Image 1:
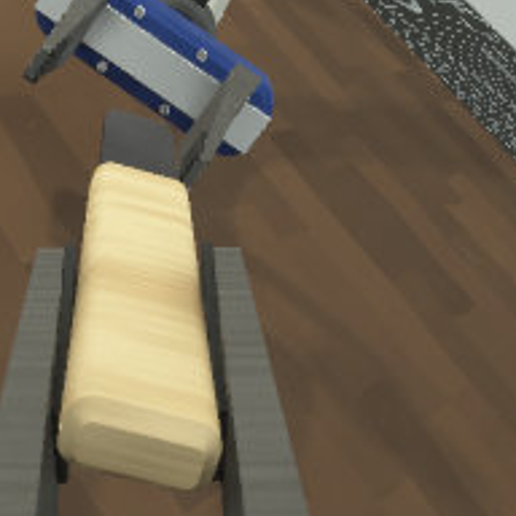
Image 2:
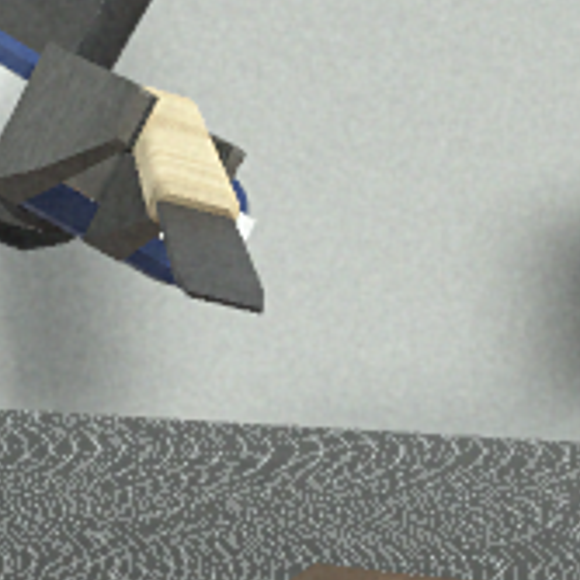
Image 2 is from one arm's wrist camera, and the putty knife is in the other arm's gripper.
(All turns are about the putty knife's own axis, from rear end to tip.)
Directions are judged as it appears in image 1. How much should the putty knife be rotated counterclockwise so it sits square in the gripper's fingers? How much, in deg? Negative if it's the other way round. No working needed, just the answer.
+16
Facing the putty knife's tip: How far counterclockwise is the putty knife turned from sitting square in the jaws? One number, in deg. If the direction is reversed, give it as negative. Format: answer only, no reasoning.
+16
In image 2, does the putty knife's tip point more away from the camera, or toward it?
Toward
